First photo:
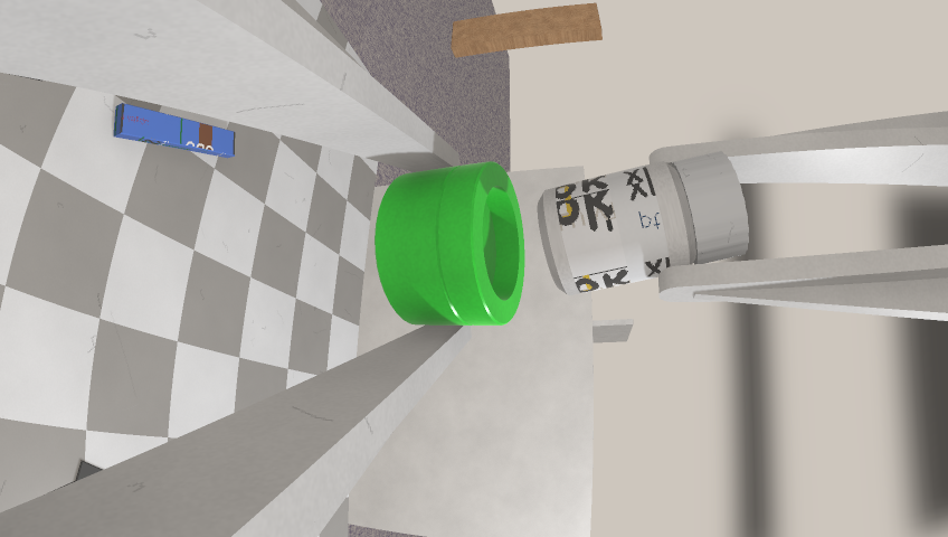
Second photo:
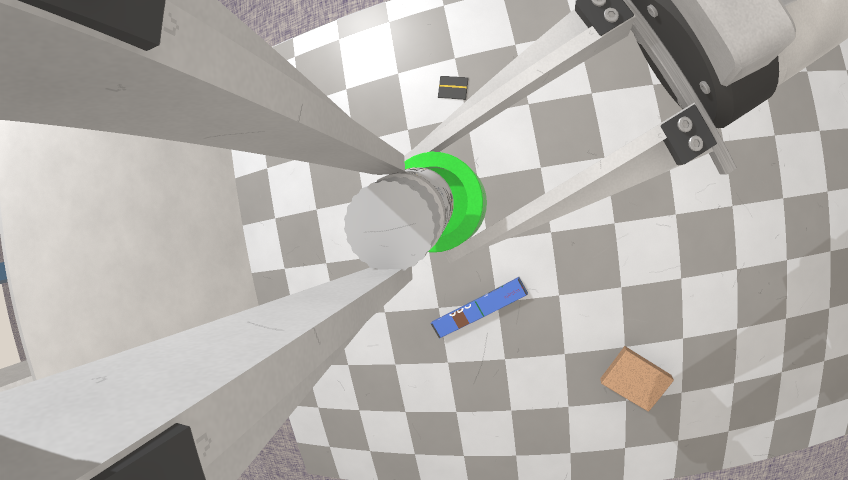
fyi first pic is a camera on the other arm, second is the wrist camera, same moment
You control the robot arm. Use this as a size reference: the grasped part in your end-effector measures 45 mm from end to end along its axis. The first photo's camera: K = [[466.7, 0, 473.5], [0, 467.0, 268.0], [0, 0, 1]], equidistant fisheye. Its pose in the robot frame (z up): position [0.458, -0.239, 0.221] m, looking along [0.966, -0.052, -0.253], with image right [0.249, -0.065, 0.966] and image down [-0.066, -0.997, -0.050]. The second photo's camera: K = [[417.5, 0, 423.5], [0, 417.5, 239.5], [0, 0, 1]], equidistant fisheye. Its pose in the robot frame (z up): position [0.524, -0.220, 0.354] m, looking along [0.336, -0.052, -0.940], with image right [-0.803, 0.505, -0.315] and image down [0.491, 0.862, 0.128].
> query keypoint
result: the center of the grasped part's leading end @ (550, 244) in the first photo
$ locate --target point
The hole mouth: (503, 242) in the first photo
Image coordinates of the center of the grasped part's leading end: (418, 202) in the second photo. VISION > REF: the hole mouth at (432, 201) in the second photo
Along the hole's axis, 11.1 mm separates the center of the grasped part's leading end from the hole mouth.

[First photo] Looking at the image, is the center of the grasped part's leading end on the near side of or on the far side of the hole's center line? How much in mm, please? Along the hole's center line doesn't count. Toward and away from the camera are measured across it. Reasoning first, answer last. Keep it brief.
Leading end at (550, 244), hole at (503, 242)
Gap along the axis ≈ 11.1 mm
Pushed straight in, it lands at (506, 247)
Its miss has a component of 3.2 px to the far side
Scale that way ≈ 1.25 px/mm
Offset = 3.2 / 1.25 = 2.6 mm
Final answer: 2.6 mm to the far side

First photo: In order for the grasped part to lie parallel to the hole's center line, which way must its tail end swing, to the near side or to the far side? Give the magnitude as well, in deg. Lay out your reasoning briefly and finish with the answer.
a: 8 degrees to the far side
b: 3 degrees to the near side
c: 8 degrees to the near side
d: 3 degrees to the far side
If it were straight, the grasped part would be seen about 78° from end-on
It's seen about 81° from end-on
Its tail end leans 81 - 78 = 3° to the far side, so its leading end points to the near side
Final answer: b

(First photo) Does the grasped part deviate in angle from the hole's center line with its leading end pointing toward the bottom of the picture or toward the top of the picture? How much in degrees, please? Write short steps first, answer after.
Leading end at (550, 244)
30 mm back along its center line: (673, 216)
If it were straight, that would be at (676, 237)
The difference has a component of 21.2 px toward the top of the picture
At about 4.37 px/mm, that's 21.2 / 4.37 = 4.9 mm
Its tail end leans asin(4.9 / 30) = 9° that way, so its leading end points toward the bottom of the picture
Final answer: 9 degrees down

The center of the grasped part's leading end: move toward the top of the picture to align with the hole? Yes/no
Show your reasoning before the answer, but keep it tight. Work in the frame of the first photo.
Leading end at (550, 244), hole at (503, 242)
Gap along the axis ≈ 11.1 mm
Pushed straight in, it lands at (506, 247)
Its miss has a component of 4.7 px toward the bottom of the picture
Scale that way ≈ 4.11 px/mm
Offset = 4.7 / 4.11 = 1.1 mm
Final answer: yes
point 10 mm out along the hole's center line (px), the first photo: (543, 240)
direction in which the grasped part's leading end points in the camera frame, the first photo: [-0.92, 0.21, 0.33]
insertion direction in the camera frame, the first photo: [-0.93, 0.05, 0.37]
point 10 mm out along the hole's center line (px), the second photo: (426, 201)
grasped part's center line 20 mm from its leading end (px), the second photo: (407, 211)
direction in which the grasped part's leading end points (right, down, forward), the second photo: [0.17, -0.23, 0.96]
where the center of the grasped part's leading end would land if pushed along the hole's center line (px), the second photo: (425, 202)

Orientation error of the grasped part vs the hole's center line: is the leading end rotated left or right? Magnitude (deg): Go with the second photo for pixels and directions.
2 degrees left

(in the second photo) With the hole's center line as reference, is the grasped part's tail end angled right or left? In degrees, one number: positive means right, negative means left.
2
